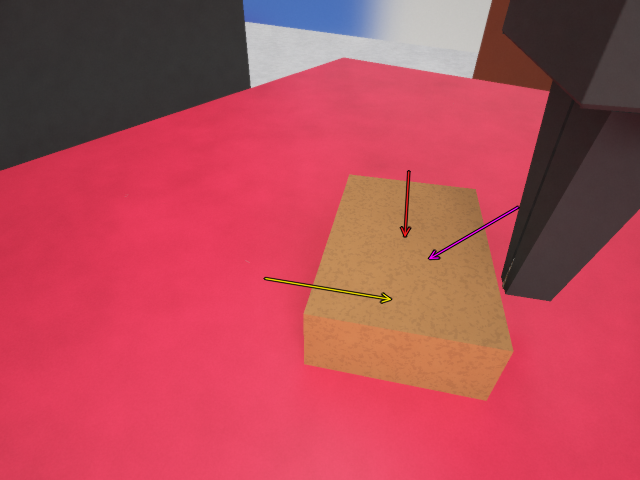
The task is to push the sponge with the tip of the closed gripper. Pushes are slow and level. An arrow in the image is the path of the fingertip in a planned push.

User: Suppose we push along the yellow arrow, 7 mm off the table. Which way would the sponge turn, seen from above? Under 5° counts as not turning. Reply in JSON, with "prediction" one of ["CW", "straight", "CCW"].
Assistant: {"prediction": "CCW"}
